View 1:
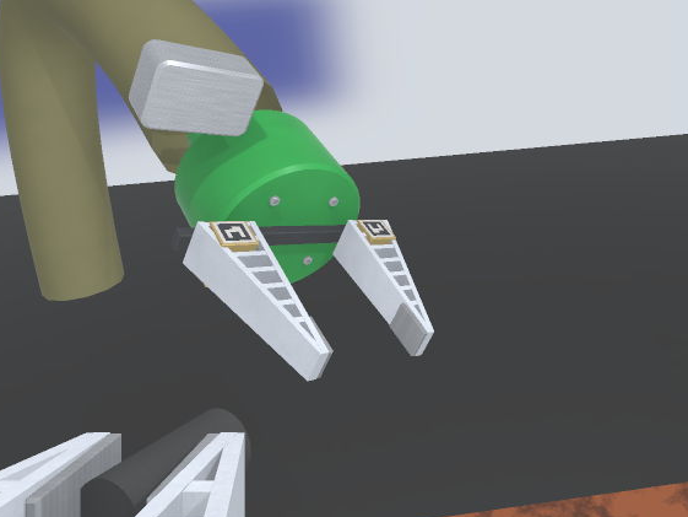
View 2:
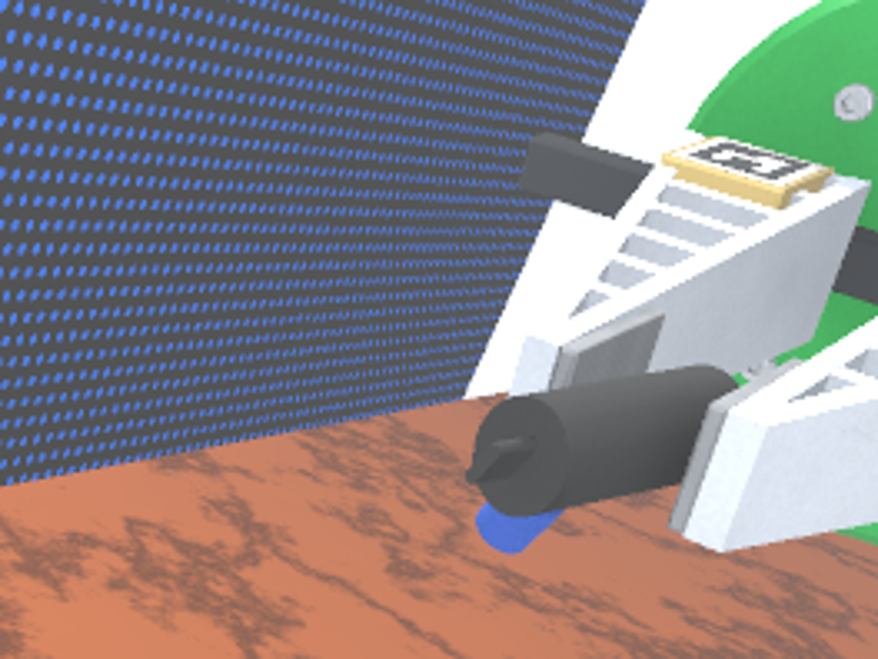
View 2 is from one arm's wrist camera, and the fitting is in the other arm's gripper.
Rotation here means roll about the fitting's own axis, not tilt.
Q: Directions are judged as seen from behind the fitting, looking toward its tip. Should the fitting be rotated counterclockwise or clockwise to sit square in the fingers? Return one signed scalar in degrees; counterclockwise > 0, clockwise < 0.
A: -28

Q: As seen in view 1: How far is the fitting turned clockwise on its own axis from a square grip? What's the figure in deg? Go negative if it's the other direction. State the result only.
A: -28

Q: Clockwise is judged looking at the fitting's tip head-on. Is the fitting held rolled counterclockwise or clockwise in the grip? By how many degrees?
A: Clockwise, 28 deg
